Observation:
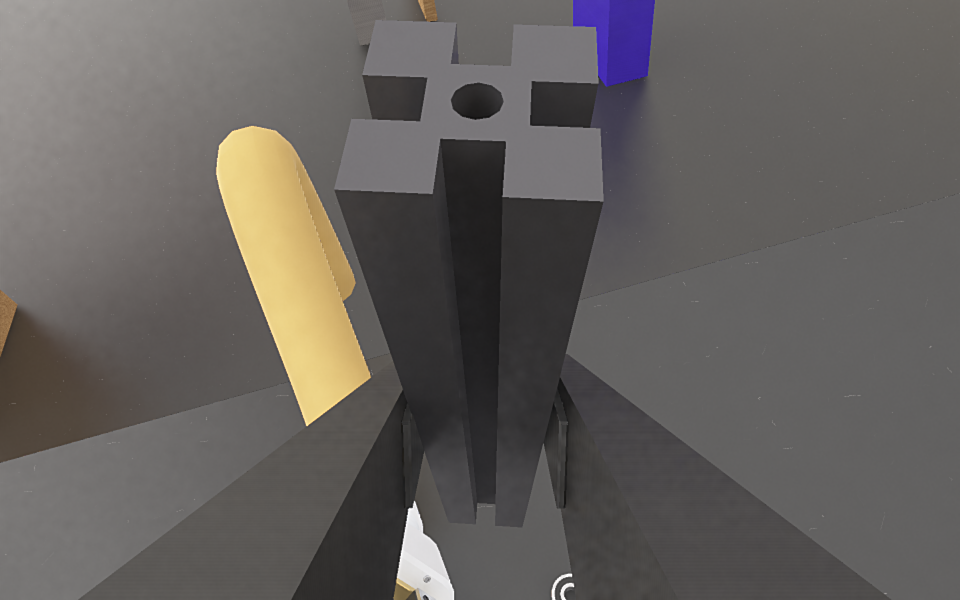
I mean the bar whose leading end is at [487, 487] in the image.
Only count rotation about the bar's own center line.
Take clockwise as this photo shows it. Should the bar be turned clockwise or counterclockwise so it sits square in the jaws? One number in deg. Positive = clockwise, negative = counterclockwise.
-3.7

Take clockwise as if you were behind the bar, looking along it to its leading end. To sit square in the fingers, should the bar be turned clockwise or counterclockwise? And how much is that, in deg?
3.7° counterclockwise

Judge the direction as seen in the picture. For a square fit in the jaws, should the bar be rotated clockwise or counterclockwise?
Counterclockwise
